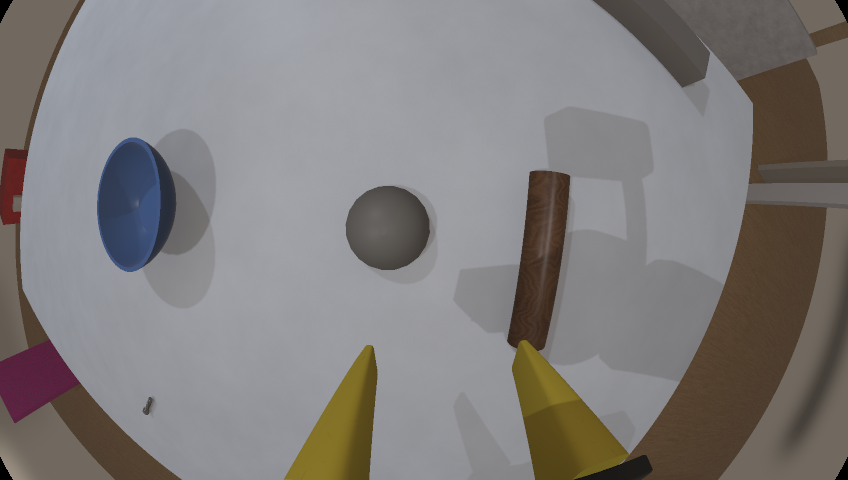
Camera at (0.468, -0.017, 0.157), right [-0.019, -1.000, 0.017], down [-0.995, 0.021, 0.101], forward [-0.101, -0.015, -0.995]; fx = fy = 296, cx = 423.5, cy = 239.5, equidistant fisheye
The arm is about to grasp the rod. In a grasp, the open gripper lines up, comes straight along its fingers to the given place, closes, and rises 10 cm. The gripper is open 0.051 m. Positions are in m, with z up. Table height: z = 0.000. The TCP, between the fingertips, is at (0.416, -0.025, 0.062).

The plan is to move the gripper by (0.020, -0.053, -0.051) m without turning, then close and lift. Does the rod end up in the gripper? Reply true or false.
true

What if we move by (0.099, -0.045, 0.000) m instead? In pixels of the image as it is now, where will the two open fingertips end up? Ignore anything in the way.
(498, 77) and (617, 97)

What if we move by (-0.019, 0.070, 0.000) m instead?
(227, 383) and (332, 400)

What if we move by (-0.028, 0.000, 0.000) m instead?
(381, 418) and (508, 413)

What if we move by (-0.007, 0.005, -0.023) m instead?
(372, 348) and (487, 346)

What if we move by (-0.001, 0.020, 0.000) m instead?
(323, 360) and (462, 362)

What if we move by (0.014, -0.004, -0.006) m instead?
(386, 317) and (523, 313)

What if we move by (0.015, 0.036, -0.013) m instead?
(290, 306) and (415, 310)
